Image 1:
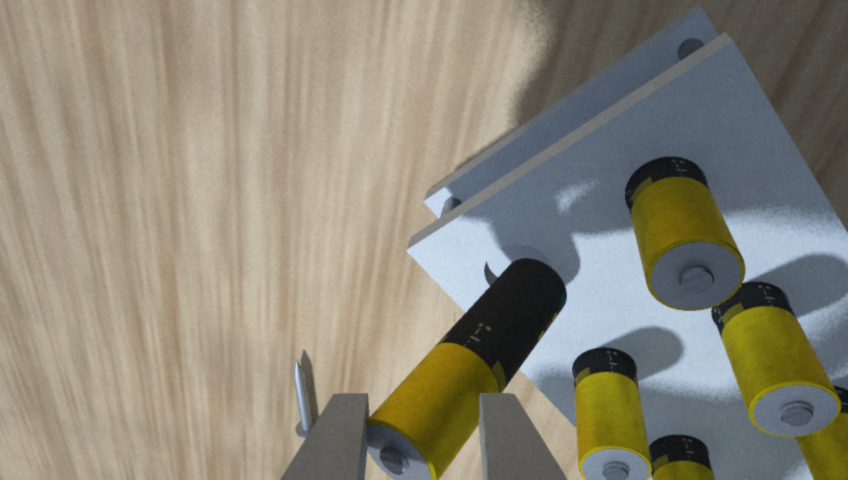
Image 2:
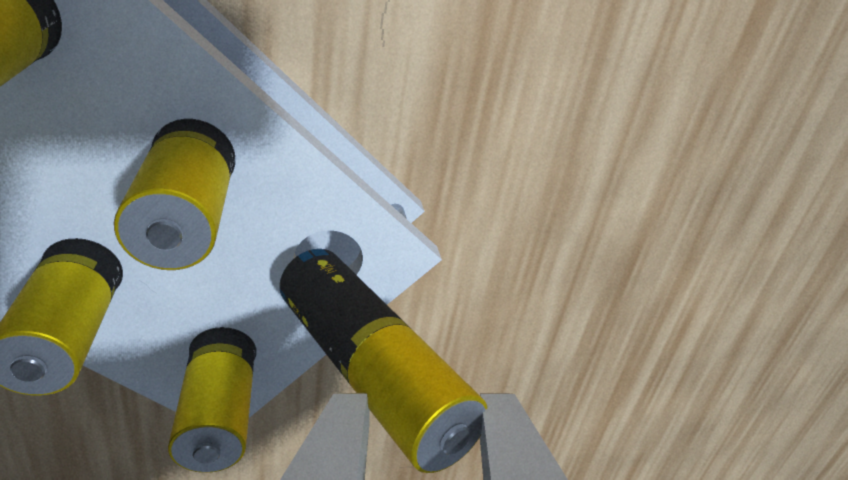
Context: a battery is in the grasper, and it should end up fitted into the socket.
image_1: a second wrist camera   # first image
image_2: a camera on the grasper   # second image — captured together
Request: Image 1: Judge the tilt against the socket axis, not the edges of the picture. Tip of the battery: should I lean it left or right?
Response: Left.
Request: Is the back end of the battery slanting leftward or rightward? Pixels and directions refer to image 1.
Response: It slants leftward.
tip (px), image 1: (535, 286)
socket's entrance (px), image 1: (518, 272)
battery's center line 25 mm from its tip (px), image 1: (477, 358)
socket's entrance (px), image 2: (328, 259)
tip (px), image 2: (311, 278)
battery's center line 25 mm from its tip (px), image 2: (370, 344)
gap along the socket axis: 5.2 mm
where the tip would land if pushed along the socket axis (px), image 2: (310, 264)
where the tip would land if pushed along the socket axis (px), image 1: (536, 271)
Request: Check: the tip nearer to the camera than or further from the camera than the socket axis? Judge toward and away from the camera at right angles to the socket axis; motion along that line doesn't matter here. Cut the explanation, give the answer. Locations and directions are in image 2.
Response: further
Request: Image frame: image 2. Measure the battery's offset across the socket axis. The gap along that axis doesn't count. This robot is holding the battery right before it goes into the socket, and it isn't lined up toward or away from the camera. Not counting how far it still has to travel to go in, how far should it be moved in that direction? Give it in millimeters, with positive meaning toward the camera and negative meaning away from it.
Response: +0.9 mm
